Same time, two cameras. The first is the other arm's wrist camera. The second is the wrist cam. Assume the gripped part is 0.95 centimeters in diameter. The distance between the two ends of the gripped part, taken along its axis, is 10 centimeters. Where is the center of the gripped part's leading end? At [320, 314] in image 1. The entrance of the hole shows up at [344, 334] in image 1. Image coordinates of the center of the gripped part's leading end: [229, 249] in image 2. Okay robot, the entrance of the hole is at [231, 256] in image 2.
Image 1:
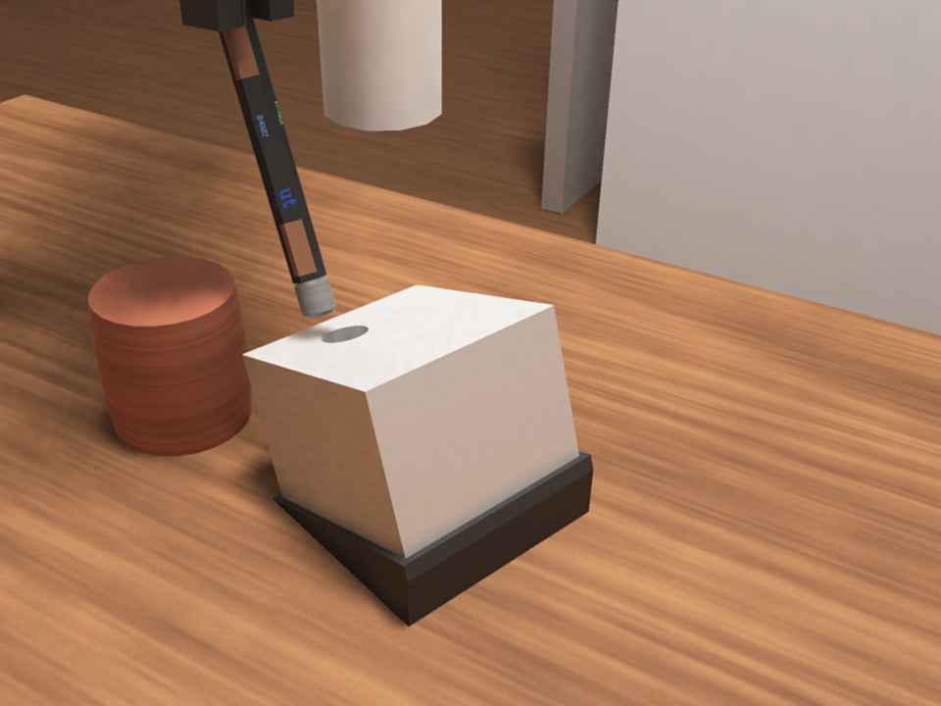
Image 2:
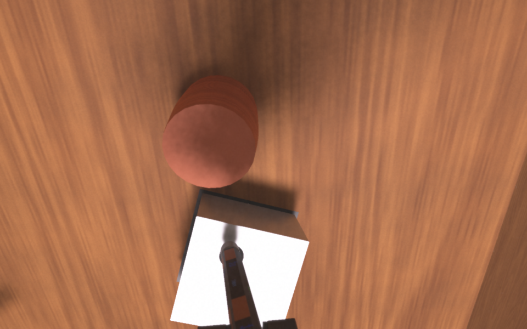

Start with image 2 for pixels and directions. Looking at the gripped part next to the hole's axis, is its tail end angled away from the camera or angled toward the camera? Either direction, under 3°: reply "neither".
toward
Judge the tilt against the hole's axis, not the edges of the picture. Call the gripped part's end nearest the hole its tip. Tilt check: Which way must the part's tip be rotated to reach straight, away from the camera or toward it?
The tip must be rotated 7° toward the camera.
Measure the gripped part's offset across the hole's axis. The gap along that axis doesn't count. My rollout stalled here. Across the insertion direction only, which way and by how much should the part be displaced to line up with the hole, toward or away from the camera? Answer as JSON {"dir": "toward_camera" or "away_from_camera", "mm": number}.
{"dir": "away_from_camera", "mm": 6.4}
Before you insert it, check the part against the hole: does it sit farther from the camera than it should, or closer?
Closer
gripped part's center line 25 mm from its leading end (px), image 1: [294, 225]
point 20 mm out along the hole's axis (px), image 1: [327, 263]
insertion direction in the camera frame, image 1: [0.19, 0.93, 0.33]
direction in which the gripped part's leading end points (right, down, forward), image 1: [0.25, 0.95, 0.21]
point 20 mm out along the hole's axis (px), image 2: [231, 274]
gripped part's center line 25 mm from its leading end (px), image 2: [233, 267]
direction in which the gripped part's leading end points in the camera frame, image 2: [-0.15, -0.08, 0.99]
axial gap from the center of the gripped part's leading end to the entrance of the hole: 6.0 mm
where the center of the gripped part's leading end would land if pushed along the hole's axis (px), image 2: [229, 244]
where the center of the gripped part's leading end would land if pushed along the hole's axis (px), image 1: [325, 334]
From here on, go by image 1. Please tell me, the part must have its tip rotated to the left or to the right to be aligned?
To the left.
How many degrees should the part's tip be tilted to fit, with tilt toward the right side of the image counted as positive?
-2°
